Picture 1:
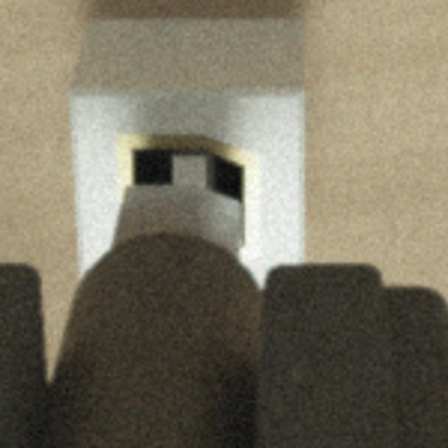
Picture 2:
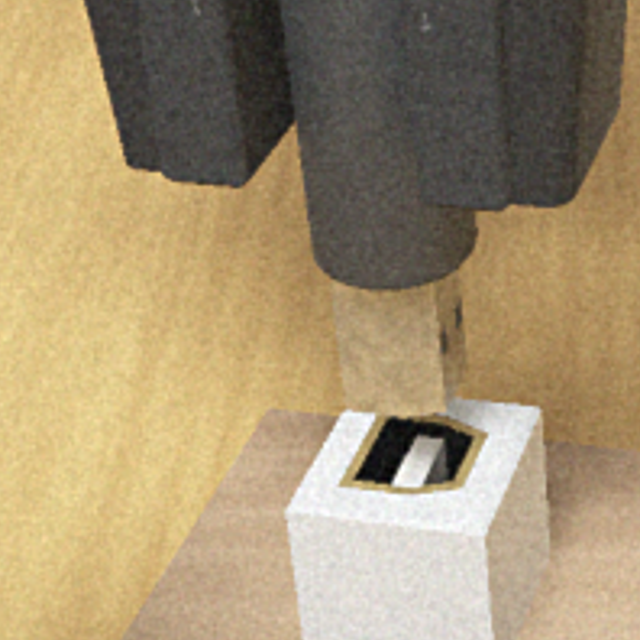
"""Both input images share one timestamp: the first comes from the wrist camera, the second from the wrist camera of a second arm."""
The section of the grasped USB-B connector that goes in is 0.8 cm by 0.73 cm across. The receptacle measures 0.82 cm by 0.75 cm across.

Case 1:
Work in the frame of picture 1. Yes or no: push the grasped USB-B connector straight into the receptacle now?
Yes. It's lined up and straight, so slide it straight in.

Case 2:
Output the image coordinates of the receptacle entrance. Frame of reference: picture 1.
(189, 205)

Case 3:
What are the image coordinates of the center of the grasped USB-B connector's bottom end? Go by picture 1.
(184, 242)

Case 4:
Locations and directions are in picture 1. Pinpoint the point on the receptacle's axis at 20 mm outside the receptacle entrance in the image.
(172, 337)

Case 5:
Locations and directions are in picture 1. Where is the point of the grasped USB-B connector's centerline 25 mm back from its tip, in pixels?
(155, 426)

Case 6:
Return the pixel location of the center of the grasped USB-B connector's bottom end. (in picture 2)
(410, 388)

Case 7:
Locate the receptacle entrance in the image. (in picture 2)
(417, 454)

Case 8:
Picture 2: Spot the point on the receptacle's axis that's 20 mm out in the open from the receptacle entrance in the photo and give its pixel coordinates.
(395, 226)

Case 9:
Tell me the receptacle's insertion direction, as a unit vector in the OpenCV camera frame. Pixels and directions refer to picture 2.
[0.03, 0.87, 0.50]

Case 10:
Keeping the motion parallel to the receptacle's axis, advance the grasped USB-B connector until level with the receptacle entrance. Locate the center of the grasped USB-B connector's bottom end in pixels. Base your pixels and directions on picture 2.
(416, 453)

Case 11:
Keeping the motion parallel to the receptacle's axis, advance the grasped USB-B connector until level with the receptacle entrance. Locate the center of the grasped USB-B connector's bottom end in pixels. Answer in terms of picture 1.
(189, 205)
